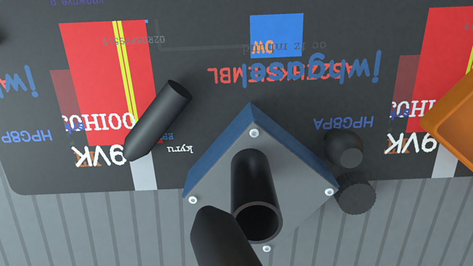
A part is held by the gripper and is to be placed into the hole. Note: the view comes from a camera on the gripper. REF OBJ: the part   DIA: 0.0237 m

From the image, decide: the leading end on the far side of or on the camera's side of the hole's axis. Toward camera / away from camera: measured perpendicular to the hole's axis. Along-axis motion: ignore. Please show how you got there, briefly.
Leading end at (206, 214), hole at (256, 223)
Gap along the axis ≈ 4.6 mm
Pushed straight in, it lands at (207, 209)
Its miss has a component of 14.5 px towards the camera
Scale that way ≈ 1.51 px/mm
Offset = 14.5 / 1.51 = 9.6 mm
Final answer: camera's side
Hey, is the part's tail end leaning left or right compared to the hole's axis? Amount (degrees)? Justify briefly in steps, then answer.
Leading end at (206, 214)
30 mm back along its center line: (224, 255)
If it were straight, that would be at (201, 259)
The difference has a component of 23.3 px right
At about 2.33 px/mm, that's 23.3 / 2.33 = 10.0 mm
Its tail end leans asin(10.0 / 30) = 19° that way, so its leading end points left
Final answer: right, 19°
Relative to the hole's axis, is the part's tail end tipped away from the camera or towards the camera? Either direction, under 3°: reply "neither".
neither
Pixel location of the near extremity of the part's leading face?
(206, 205)
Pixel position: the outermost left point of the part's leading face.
(195, 217)
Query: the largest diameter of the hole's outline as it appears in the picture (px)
45 px
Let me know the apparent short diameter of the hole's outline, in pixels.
36 px
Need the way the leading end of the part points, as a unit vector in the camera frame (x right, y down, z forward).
[-0.35, -0.34, 0.87]
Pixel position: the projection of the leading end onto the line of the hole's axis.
(257, 229)
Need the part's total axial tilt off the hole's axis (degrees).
20°
